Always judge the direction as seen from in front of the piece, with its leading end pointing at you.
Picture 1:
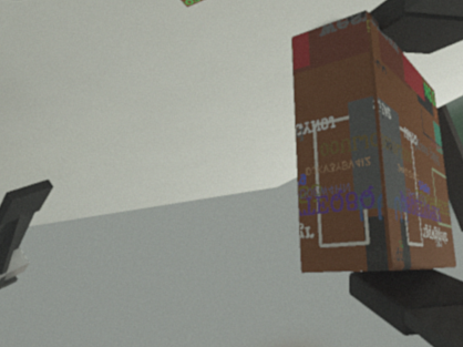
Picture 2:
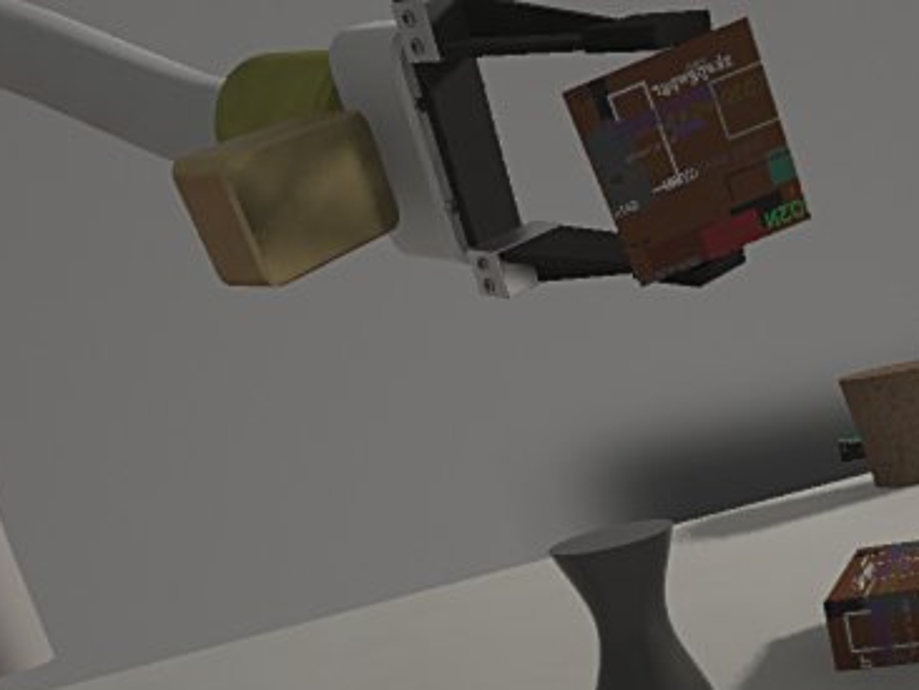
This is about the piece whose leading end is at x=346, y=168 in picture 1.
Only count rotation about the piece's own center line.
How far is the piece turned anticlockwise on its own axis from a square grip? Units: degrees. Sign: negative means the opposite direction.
11
